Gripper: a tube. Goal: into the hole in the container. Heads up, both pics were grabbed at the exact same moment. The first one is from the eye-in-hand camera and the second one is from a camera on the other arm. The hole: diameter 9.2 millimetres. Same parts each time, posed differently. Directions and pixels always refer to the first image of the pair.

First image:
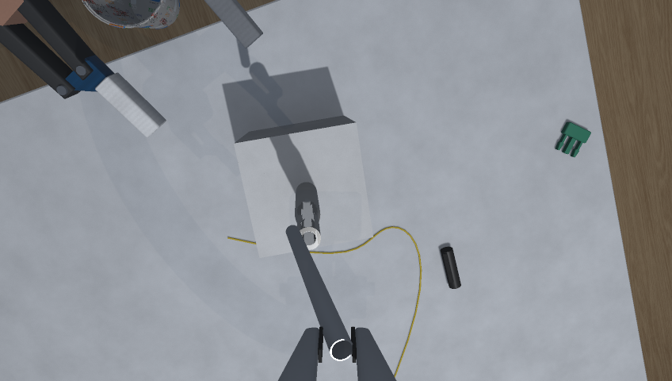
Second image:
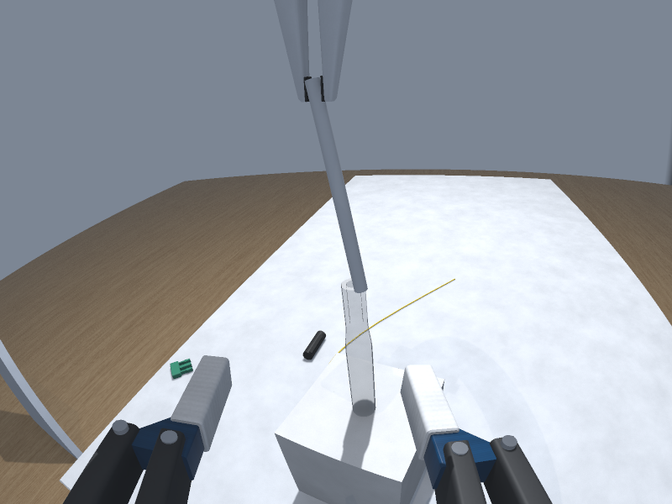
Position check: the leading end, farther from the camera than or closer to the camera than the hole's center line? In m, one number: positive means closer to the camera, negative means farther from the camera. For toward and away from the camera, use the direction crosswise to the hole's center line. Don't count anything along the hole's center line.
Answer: 0.006
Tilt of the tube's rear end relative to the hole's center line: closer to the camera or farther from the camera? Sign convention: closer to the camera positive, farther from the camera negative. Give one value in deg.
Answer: 0
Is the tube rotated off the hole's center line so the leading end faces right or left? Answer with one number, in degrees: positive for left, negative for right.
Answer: 9
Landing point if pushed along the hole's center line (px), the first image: (292, 230)

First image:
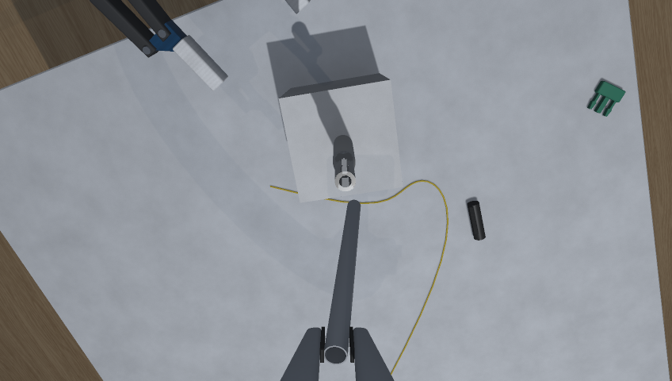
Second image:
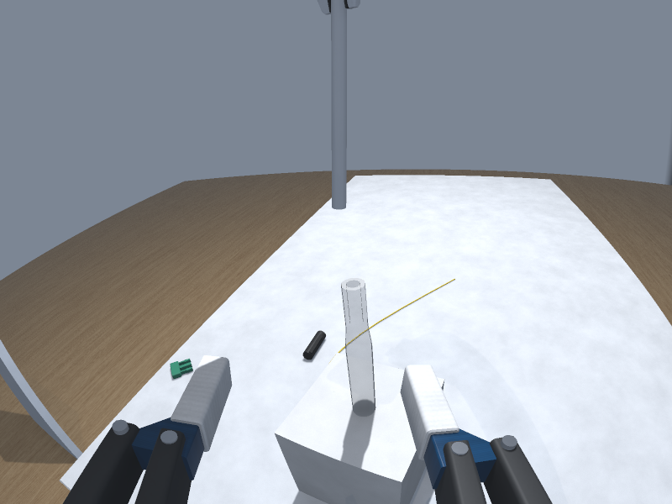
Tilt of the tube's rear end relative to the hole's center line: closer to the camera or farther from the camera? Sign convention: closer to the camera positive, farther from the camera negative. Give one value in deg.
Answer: -3
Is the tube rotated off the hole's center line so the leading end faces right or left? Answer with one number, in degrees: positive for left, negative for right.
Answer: -5
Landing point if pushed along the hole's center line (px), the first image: (351, 181)

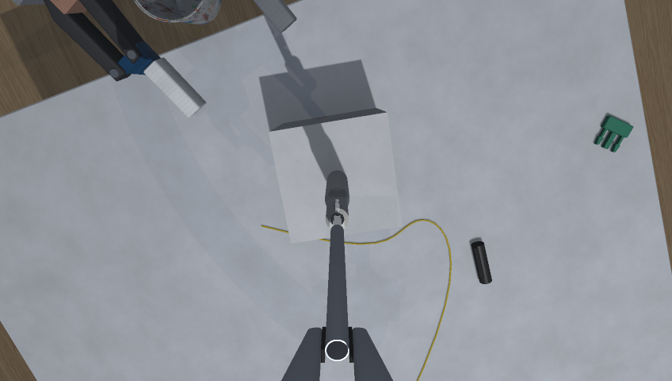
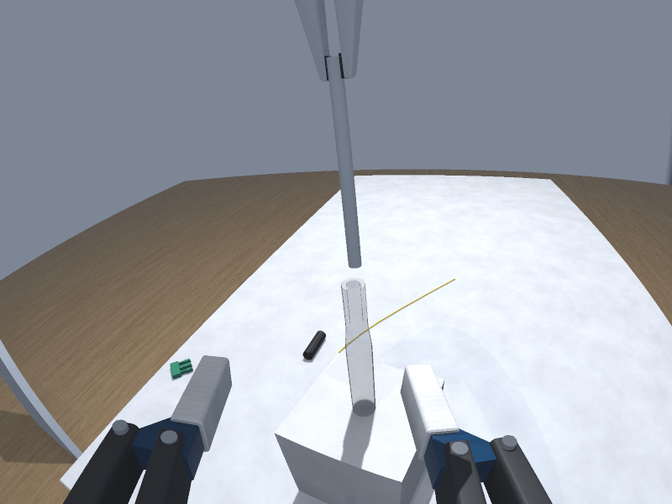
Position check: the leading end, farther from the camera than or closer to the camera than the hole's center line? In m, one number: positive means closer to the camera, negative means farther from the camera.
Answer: -0.004
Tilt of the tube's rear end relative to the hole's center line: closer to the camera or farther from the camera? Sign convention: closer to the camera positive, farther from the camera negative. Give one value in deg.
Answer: 0
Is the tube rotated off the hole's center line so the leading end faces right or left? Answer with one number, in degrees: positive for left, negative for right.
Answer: 0
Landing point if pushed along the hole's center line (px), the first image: (337, 225)
